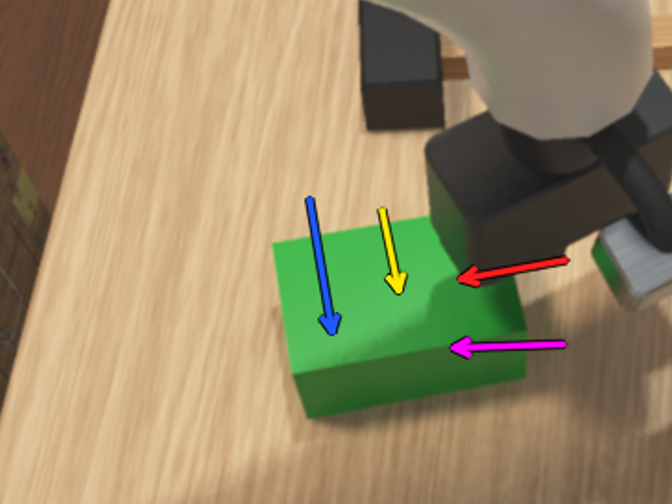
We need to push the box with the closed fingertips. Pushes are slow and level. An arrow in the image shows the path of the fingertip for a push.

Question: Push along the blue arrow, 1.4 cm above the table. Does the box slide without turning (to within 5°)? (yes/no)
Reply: no

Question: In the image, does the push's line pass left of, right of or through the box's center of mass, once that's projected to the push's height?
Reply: Left of it

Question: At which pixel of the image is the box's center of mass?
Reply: [401, 312]

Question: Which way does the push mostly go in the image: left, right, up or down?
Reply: down

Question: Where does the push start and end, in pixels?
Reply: From [309, 199] to [332, 331]
